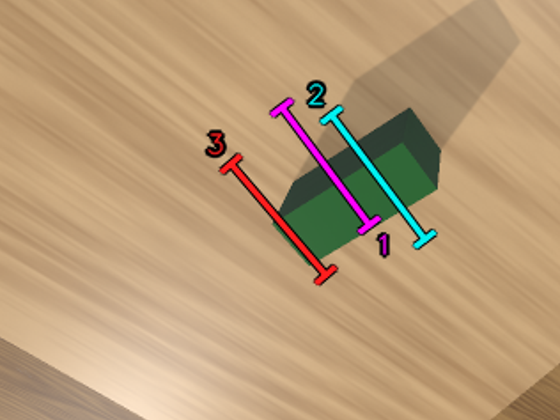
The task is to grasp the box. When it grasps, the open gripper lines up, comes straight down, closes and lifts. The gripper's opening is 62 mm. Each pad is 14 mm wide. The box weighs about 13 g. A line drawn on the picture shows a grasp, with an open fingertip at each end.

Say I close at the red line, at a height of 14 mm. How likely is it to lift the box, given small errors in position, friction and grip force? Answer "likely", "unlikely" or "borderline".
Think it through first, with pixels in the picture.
Open fingertips: [231, 163] and [325, 275]
Way in: clear.
Between the pads: nothing. They close 2 mm to the side of it.
Answer: unlikely
